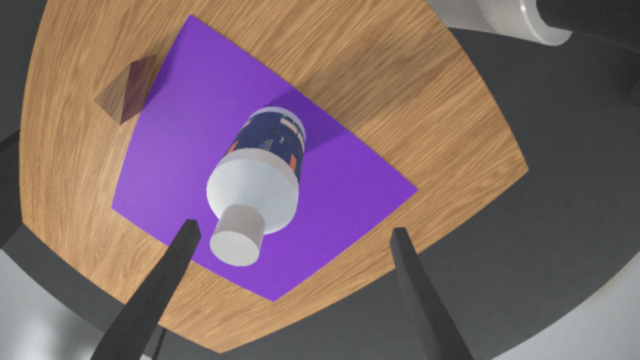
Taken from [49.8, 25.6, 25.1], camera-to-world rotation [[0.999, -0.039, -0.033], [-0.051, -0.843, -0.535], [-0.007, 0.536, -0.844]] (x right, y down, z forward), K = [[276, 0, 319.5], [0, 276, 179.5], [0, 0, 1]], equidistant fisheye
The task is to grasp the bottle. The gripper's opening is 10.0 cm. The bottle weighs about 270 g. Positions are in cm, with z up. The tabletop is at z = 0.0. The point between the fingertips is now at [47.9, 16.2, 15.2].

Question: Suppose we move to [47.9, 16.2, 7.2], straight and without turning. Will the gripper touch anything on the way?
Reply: Yes

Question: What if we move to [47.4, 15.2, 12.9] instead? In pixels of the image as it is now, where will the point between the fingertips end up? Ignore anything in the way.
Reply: [290, 219]

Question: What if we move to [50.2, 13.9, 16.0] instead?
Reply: [340, 274]

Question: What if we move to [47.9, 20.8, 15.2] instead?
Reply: [280, 150]

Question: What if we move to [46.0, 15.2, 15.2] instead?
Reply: [261, 248]
